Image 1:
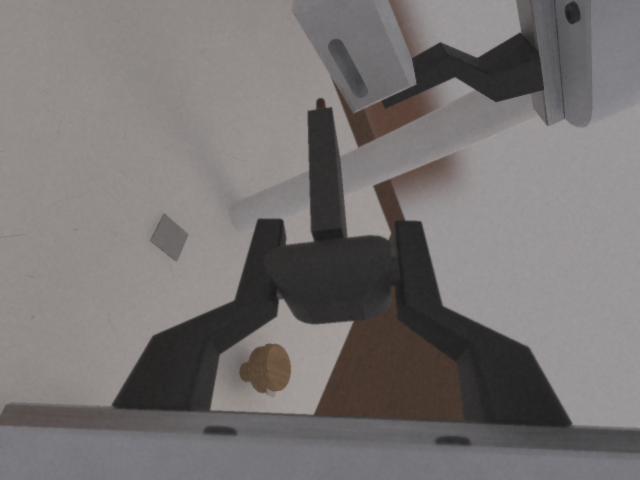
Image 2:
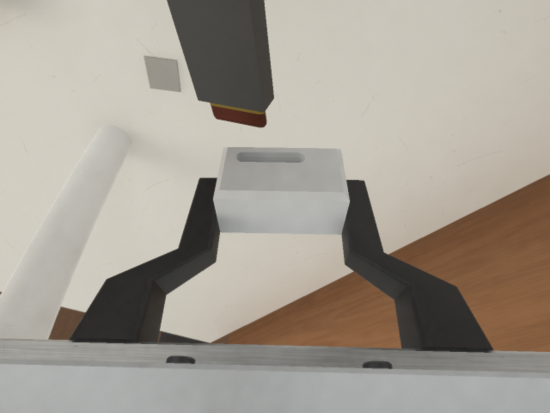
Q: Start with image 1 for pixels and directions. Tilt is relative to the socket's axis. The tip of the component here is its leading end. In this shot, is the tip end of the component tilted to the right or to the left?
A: It's tilted to the left.
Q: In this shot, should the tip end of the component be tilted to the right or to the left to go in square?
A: It should be tilted to the right.
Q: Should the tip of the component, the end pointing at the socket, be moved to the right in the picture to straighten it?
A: Yes
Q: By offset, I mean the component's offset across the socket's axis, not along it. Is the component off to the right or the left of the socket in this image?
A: The left
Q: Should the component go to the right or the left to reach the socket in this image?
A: The right
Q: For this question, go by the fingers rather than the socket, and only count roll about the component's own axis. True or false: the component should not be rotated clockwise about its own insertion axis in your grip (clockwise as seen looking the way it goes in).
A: False
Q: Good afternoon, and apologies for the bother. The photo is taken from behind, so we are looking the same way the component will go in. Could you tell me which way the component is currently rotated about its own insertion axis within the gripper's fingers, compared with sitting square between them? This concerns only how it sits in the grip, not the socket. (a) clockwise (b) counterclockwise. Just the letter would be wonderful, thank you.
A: b
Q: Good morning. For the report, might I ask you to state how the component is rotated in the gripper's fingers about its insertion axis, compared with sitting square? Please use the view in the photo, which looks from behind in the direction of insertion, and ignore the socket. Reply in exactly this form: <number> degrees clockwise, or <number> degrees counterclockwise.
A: 7.3 degrees counterclockwise
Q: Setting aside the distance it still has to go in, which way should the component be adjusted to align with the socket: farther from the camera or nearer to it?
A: Nearer
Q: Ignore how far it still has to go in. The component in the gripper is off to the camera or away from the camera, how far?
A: Away from the camera, 15.3 mm.
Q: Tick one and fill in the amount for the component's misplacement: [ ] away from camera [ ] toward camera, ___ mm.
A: Away from camera, 15.3 mm
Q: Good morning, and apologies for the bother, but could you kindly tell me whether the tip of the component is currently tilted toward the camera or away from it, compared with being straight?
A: Toward
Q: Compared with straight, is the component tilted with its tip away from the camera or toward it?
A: It's tilted with its tip toward the camera.
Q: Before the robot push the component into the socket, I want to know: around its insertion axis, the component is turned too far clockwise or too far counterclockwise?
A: Too far clockwise
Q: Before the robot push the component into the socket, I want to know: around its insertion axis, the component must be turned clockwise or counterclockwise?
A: Counterclockwise
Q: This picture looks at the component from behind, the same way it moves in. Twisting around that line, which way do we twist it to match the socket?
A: Counterclockwise.
